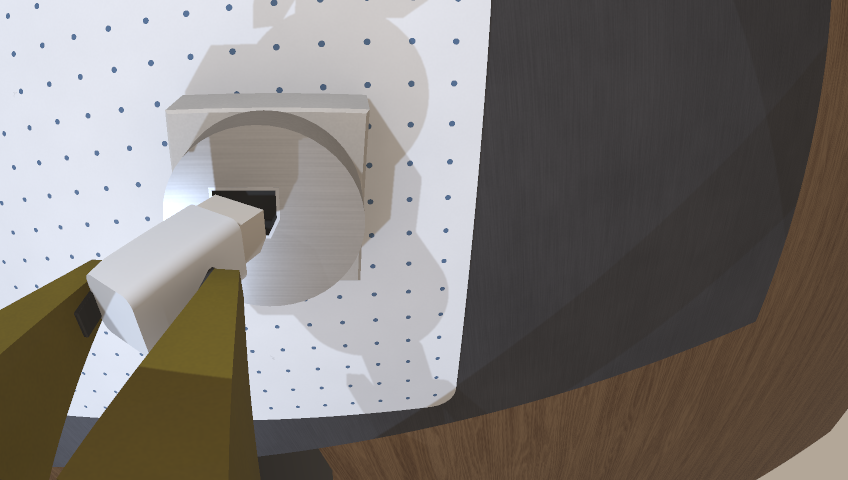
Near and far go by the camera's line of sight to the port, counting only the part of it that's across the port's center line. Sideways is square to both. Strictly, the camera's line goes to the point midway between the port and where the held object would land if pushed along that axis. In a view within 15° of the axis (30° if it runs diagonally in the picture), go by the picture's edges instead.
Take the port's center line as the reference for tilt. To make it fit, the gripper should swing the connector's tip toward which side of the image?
Left

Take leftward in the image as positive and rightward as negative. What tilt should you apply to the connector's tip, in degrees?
28.9°

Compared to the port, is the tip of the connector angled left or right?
Right.
